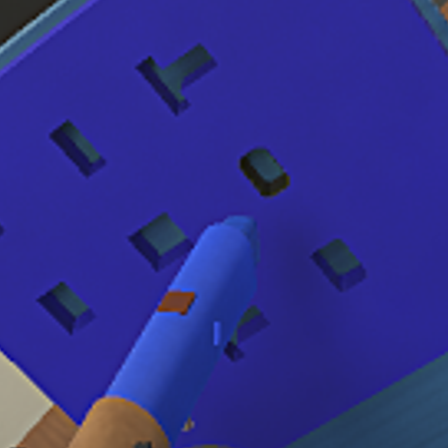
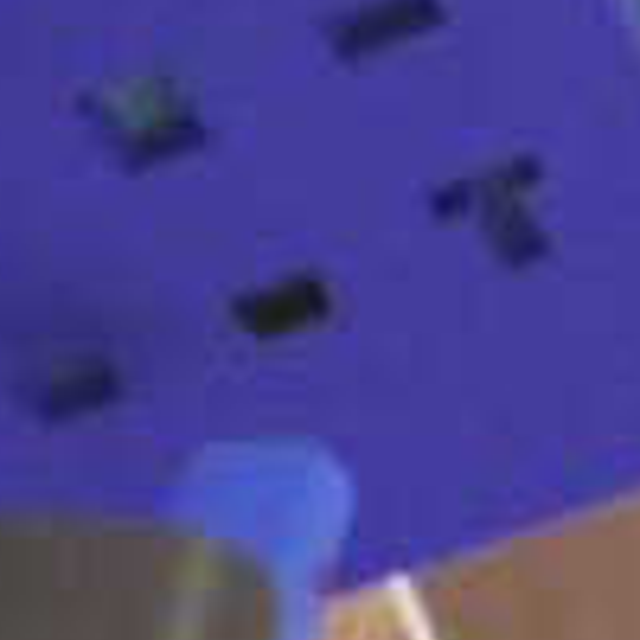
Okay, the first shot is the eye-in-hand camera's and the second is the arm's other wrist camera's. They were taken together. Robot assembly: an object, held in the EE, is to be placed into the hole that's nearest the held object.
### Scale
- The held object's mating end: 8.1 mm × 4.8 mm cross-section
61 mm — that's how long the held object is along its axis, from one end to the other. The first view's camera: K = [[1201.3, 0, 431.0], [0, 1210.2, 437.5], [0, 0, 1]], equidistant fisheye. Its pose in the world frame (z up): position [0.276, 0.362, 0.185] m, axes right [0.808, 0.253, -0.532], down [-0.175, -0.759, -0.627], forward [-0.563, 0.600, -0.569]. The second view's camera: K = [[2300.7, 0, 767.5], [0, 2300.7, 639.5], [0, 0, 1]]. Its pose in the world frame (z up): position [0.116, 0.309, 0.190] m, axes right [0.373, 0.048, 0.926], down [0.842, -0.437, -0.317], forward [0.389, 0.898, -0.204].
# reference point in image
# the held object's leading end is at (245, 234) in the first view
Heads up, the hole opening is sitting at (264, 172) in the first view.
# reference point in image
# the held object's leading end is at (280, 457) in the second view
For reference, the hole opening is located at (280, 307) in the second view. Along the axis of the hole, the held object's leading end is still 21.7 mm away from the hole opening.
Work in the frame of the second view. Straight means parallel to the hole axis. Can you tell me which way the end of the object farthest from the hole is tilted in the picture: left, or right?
Left

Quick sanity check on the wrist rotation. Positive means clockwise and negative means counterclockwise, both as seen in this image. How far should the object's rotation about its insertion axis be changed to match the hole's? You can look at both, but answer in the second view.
-30°

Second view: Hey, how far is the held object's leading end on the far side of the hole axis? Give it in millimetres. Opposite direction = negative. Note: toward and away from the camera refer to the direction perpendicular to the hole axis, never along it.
-2

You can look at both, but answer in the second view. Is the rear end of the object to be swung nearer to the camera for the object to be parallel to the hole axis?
no

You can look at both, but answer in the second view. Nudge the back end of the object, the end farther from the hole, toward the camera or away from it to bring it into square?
Away from it
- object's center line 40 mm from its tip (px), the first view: (136, 427)
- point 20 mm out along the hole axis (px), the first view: (261, 231)
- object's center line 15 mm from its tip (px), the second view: (247, 535)
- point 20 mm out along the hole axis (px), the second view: (272, 462)
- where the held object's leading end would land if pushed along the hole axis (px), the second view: (288, 288)
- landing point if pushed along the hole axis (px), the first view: (250, 170)
